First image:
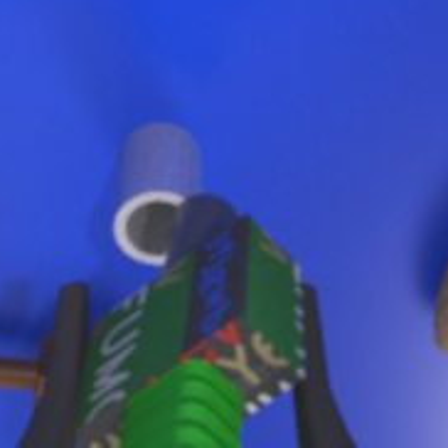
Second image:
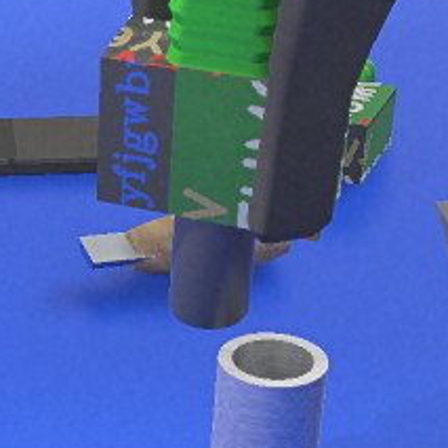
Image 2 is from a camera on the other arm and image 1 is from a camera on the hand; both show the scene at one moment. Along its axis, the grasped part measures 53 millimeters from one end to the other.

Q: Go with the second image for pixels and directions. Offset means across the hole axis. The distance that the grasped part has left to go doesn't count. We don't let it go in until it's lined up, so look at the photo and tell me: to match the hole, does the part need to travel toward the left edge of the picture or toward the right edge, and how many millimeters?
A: Toward the right edge, 9.0 mm
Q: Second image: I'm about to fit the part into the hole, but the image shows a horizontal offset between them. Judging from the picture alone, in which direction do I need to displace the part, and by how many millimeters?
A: Right, 9.0 mm.
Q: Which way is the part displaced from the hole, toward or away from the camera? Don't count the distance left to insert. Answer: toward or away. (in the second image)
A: away
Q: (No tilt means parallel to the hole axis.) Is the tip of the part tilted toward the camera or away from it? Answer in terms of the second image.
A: away
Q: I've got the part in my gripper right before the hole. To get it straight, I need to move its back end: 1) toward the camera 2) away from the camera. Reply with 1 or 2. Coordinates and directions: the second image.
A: 2
